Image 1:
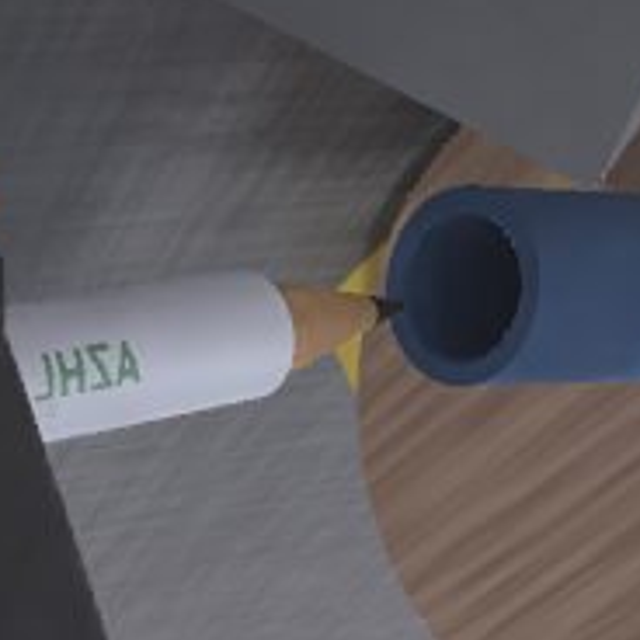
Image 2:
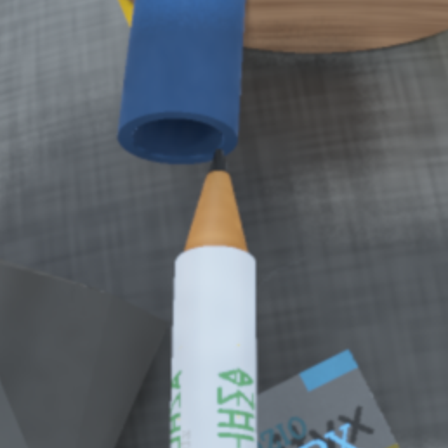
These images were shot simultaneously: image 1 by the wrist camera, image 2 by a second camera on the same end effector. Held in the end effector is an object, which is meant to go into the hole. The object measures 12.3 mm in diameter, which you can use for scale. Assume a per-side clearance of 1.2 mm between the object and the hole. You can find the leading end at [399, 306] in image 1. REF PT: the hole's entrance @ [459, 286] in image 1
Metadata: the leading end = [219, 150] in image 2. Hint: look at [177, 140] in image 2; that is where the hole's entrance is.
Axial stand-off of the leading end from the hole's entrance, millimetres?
1.2 mm

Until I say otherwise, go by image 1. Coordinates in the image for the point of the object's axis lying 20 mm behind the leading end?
[255, 332]

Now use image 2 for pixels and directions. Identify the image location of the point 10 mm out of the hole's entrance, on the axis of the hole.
[173, 194]

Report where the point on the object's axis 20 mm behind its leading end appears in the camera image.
[215, 257]

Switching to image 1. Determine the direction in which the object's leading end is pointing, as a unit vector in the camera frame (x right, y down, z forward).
[0.83, -0.17, 0.53]

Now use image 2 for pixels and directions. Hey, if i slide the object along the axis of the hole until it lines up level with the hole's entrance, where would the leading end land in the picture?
[219, 144]

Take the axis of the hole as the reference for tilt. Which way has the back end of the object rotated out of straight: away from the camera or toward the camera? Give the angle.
Toward the camera, 8°

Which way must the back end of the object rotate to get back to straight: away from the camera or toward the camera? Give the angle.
Away from the camera, 8°

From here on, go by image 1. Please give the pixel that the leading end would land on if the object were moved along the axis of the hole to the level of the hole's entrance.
[408, 306]

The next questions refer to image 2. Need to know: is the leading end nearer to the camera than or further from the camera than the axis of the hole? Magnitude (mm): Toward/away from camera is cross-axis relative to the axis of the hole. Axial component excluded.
1.0 mm further

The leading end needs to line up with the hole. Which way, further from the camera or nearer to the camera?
Nearer

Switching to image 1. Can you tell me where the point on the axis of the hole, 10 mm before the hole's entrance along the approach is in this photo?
[384, 285]

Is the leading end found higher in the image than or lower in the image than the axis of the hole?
Lower

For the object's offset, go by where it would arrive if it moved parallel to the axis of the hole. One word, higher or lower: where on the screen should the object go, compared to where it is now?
higher
